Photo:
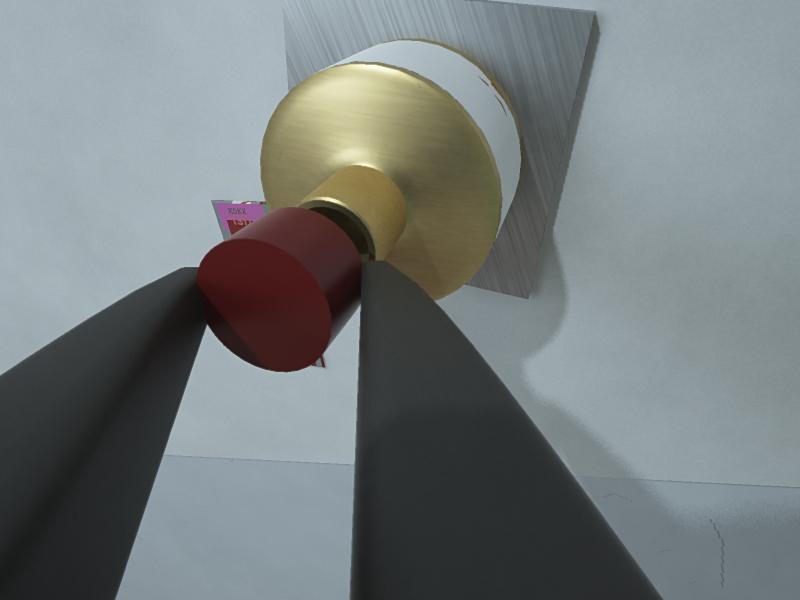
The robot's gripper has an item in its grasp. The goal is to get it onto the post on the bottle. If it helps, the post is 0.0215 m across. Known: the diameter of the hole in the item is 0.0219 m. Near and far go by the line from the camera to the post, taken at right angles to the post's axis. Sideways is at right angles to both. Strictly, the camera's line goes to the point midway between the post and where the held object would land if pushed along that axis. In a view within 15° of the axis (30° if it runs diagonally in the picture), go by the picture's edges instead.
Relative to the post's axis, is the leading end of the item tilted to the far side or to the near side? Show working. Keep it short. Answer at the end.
If it were straight, the item would be seen about 43° from end-on
It's seen about 37° from end-on
Its back end leans 43 - 37 = 6° to the near side, so its leading end points to the far side
Answer: Far side
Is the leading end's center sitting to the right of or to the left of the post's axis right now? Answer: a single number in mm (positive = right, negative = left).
-0.4
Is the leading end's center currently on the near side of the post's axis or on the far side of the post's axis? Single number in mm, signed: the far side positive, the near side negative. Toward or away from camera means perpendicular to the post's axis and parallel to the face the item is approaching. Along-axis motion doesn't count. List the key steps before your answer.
Leading end at [304, 270], post at [330, 245]
Gap along the axis ≈ 9.6 mm
Pushed straight on, it lands at [325, 247]
Its miss has a component of 4.2 px to the far side
Scale that way ≈ 3.67 px/mm
Offset = 4.2 / 3.67 = 1.1 mm
Answer: 1.1
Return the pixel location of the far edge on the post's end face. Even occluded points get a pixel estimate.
[305, 271]
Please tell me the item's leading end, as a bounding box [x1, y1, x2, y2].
[245, 206, 365, 326]
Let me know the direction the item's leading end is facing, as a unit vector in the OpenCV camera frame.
[0.30, -0.46, 0.84]
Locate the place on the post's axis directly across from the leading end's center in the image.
[308, 268]
